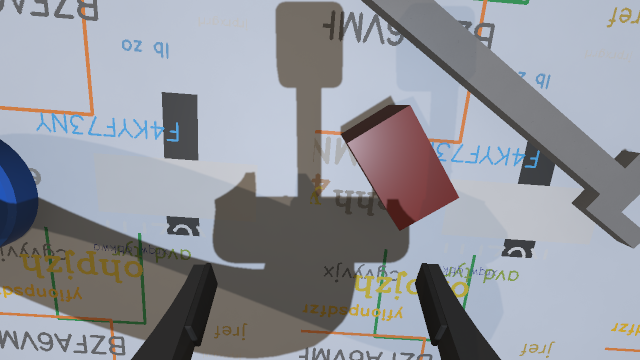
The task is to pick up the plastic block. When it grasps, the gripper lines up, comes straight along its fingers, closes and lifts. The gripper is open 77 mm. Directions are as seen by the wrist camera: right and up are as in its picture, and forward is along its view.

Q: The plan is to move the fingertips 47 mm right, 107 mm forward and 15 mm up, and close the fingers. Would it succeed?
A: No.
